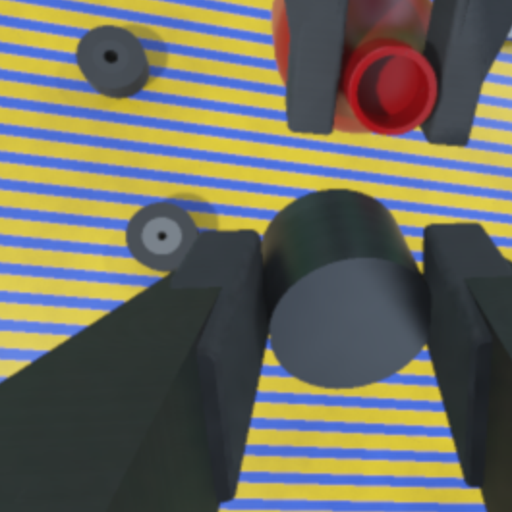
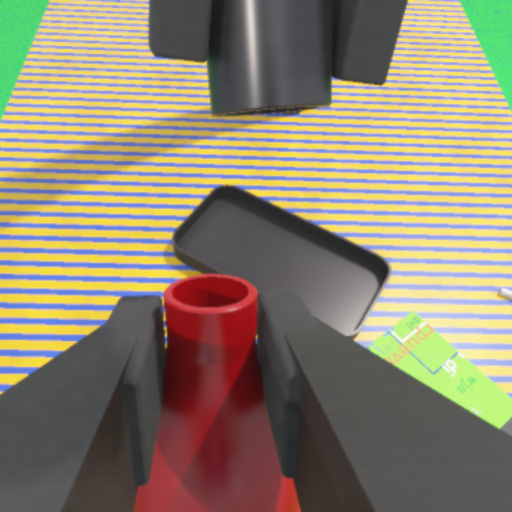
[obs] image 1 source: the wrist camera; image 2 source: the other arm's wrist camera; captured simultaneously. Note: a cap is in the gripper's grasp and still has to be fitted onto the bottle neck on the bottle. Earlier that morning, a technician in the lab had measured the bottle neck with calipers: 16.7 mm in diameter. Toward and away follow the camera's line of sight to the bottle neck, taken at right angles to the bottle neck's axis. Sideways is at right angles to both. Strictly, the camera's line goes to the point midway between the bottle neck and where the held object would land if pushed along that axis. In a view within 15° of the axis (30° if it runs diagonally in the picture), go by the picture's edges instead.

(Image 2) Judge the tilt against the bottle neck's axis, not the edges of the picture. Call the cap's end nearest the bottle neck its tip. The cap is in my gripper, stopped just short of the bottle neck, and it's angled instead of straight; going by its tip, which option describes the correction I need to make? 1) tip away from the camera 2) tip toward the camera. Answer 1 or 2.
1

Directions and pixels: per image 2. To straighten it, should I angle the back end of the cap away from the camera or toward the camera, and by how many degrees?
Toward the camera, 5 degrees

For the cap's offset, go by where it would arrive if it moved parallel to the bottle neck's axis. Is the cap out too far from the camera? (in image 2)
Yes

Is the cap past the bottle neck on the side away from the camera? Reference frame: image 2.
Yes

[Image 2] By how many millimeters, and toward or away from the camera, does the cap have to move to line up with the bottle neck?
20.5 mm toward the camera.

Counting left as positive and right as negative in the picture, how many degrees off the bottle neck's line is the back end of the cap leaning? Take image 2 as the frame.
4°

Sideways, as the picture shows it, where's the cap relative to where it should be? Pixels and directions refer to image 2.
Too far right
